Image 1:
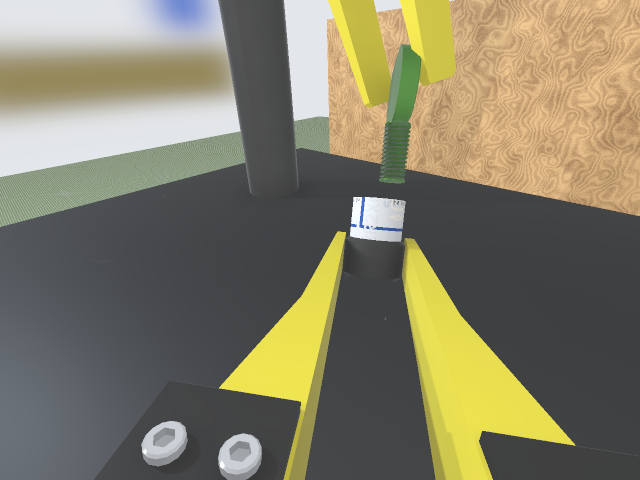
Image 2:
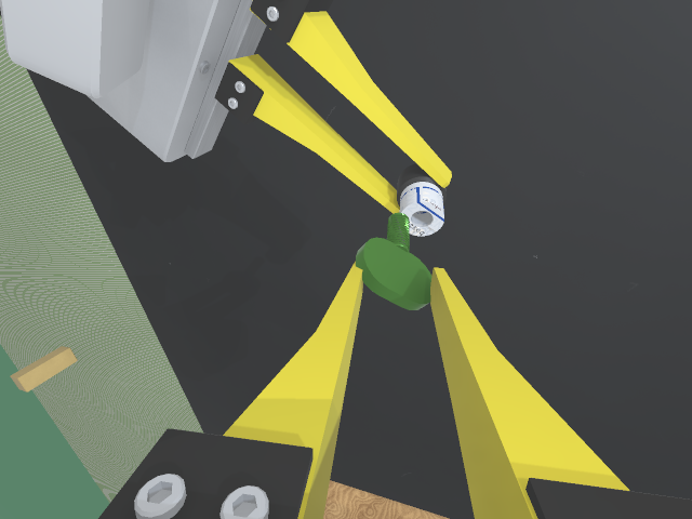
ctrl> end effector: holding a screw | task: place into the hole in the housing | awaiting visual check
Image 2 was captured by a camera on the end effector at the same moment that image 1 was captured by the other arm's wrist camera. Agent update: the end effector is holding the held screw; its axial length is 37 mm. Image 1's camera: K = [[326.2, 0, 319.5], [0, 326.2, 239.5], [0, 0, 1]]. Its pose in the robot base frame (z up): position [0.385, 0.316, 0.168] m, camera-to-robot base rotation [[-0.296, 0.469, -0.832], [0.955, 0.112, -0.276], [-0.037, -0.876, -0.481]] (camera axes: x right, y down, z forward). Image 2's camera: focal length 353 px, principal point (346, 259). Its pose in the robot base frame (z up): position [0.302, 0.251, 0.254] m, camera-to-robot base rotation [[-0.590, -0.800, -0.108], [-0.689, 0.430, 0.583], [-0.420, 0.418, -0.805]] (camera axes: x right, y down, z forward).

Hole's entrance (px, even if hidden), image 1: (379, 199)
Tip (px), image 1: (391, 181)
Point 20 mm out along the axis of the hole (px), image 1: (385, 138)
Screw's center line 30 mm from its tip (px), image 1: (402, 79)
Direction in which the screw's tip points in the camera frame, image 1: [-0.09, 0.99, 0.09]
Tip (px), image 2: (398, 220)
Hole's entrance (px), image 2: (421, 219)
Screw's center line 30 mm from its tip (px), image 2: (395, 281)
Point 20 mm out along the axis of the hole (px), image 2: (422, 256)
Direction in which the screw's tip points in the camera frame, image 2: [0.13, -0.72, 0.69]
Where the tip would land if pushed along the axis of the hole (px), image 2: (399, 211)
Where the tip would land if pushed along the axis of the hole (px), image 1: (389, 198)
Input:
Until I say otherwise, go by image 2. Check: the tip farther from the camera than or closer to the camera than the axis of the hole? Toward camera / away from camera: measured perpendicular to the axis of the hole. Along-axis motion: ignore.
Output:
Closer
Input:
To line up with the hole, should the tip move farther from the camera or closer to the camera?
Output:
Farther
